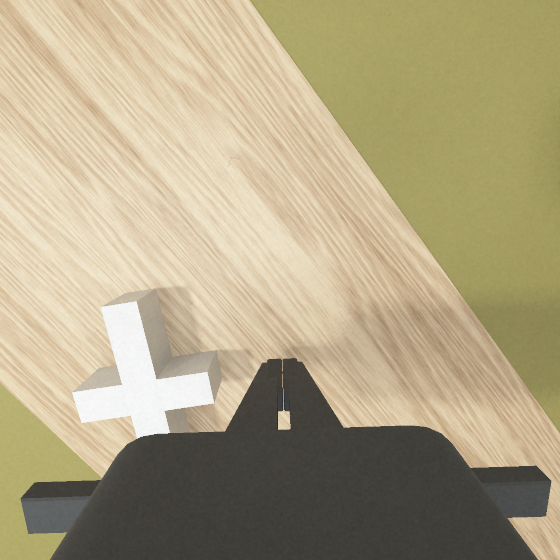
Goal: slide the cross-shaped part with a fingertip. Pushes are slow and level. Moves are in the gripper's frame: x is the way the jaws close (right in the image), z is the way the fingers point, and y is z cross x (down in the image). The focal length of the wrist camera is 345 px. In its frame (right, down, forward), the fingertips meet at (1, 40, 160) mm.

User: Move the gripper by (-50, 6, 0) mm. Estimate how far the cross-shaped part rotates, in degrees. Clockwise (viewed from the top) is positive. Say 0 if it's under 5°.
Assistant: 0

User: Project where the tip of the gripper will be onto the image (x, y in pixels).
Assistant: (175, 380)

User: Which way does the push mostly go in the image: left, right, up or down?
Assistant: left

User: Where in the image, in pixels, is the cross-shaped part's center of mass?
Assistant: (152, 384)

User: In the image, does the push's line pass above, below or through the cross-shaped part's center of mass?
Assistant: Through it

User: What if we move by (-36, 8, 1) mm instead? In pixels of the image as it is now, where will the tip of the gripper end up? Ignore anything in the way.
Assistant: (205, 382)

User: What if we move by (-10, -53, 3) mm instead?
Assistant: (256, 251)
